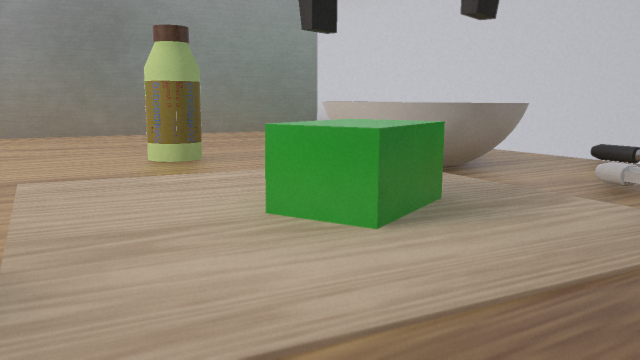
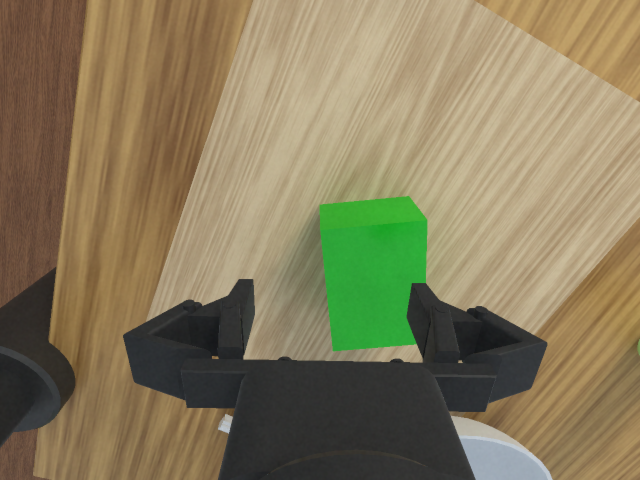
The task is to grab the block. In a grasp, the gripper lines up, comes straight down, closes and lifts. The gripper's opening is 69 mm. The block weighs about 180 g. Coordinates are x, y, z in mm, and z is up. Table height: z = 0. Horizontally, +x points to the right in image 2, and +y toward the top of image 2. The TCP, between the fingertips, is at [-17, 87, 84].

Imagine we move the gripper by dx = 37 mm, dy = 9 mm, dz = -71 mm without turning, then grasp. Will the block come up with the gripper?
No
